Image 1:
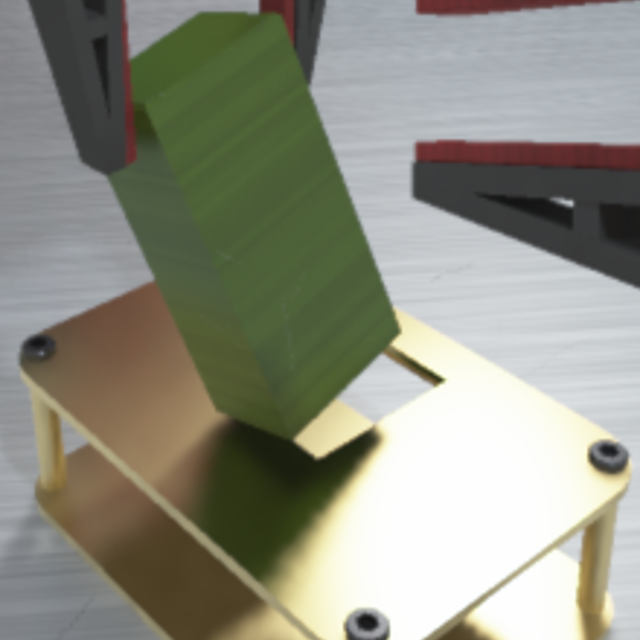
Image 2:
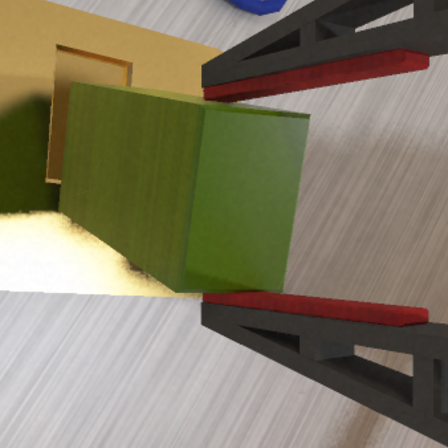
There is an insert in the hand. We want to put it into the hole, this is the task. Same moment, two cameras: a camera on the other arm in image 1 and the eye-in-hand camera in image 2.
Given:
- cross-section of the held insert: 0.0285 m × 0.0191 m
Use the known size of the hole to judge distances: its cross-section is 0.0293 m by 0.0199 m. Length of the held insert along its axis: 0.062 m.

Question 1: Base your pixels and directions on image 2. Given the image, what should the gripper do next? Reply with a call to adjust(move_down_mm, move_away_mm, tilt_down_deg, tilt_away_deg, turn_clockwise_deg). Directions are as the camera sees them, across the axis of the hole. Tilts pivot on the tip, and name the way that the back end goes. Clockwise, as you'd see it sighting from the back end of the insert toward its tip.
adjust(-6.9, 2.0, -10, 16, 5)
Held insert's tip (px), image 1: [310, 375]
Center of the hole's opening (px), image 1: [342, 387]
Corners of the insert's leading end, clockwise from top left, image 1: [223, 412], [325, 317], [398, 337], [293, 440]
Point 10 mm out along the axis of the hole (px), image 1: [342, 340]
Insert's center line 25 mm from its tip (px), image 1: [260, 255]
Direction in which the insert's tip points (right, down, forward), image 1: [0.35, 0.85, 0.38]
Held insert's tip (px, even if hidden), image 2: [104, 148]
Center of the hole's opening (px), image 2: [90, 120]
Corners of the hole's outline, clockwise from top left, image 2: [59, 48], [129, 65], [121, 187], [49, 178]
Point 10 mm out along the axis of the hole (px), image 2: [116, 115]
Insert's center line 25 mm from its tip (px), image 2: [148, 166]
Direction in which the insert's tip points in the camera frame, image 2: [-0.33, -0.21, 0.92]
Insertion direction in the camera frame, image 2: [-0.56, 0.00, 0.83]
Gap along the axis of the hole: 6.3 mm
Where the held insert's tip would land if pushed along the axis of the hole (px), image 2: [88, 150]
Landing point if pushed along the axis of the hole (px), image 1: [311, 404]
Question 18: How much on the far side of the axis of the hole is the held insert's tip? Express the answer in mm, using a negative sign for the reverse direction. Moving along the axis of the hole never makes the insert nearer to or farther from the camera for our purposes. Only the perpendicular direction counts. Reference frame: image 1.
-4.8
